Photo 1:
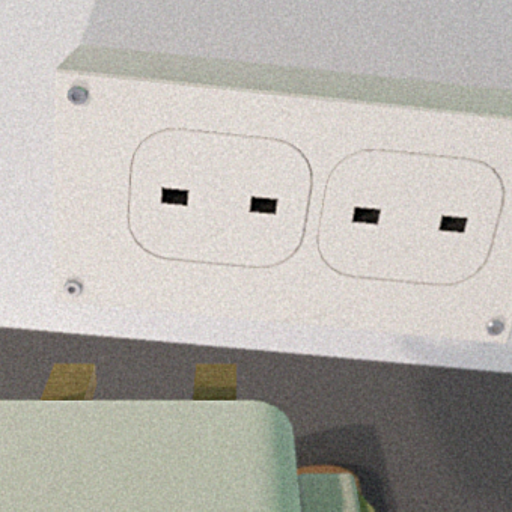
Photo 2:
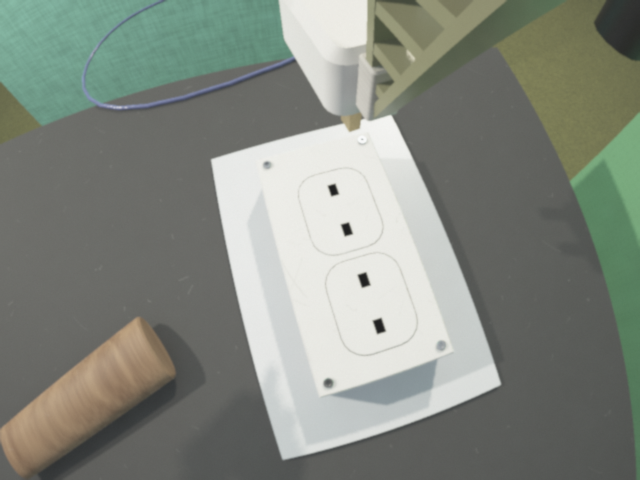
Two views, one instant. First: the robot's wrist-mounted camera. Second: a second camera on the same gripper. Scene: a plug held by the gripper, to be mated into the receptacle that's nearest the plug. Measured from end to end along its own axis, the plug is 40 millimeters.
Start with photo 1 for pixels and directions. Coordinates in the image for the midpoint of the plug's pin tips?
(146, 371)

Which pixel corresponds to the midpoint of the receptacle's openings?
(219, 201)

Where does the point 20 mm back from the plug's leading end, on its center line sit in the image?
(127, 472)

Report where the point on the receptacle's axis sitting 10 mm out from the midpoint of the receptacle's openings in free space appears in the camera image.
(218, 219)

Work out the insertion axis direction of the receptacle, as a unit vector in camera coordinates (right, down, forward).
[0.00, -0.36, 0.93]

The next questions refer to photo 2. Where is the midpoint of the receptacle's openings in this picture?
(340, 209)

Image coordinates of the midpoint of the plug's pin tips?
(336, 101)

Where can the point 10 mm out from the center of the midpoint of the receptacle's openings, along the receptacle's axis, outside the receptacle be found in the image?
(340, 199)

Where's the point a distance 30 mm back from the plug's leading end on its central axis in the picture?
(337, 31)

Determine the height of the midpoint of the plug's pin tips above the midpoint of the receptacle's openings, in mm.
66 mm

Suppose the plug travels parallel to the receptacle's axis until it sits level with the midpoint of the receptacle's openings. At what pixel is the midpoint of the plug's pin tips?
(335, 192)

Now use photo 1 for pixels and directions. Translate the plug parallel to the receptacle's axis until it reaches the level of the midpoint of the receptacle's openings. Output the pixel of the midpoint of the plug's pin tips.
(180, 195)

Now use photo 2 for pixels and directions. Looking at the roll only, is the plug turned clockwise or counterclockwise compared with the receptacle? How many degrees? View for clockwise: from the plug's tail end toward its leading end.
Counterclockwise, 6 degrees

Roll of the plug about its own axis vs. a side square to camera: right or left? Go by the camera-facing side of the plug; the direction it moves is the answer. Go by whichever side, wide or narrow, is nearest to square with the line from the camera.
Right

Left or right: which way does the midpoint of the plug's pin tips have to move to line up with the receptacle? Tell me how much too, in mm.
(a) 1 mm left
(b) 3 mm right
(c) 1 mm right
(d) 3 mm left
b

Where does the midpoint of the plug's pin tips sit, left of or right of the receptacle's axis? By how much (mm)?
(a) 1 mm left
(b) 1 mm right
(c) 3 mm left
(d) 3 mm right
c

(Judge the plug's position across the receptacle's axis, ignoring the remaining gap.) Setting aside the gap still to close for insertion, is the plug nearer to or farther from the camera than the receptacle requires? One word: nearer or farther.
farther

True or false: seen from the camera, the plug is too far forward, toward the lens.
False
